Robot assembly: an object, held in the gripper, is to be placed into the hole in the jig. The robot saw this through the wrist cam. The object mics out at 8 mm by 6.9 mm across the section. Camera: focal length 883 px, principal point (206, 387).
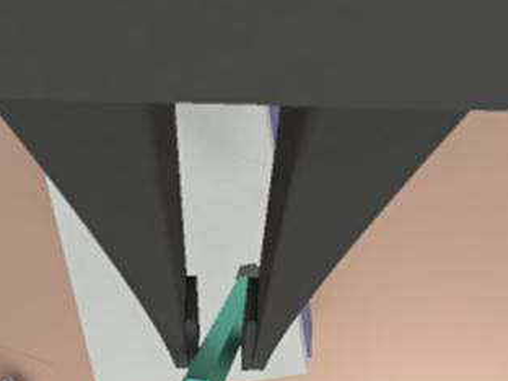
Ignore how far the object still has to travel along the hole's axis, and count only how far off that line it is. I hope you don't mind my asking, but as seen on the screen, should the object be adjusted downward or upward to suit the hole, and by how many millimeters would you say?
Downward, 3.2 mm
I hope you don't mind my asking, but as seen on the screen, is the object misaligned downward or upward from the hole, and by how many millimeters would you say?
Upward, 3.2 mm
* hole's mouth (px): (249, 276)
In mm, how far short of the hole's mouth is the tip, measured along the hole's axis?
Unclear from nearly end-on: roughly 8 to 34 mm. A look from the side would help.
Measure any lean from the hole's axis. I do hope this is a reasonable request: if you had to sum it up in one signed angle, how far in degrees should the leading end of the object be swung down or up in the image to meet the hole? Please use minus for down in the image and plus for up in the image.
-3°
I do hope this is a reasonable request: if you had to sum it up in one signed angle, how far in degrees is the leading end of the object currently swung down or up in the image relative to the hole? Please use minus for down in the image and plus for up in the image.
+3°
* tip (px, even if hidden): (247, 290)
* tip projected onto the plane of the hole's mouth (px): (254, 265)
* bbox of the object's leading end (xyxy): [234, 278, 260, 302]
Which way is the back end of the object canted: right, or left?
It's canted left.
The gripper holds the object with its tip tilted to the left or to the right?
The tip is tilted to the right.
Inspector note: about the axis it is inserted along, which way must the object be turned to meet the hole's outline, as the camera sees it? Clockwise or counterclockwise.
counterclockwise
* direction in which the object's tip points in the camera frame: [0.19, -0.40, 0.89]
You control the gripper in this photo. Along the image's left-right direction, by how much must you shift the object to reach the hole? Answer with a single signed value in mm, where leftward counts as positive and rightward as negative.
+1.2 mm
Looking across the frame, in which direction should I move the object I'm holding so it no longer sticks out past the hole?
To the left.
